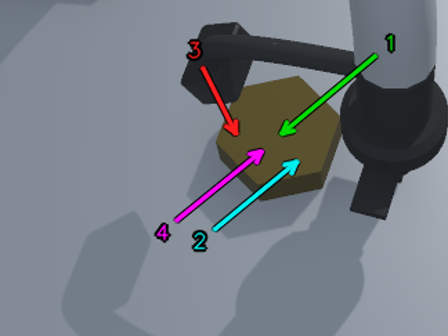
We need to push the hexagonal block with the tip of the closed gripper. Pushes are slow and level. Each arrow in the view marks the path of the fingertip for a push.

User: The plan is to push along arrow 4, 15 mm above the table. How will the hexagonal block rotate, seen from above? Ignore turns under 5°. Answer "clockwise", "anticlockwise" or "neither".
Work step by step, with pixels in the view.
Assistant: The push goes from (176, 220) to (261, 151).
In the view, it goes mostly right.
The center of mass is at (279, 138).
The push's line passes through the center of mass.
Pushing right, through the center of mass, slides it with almost no turn.
Answer: neither
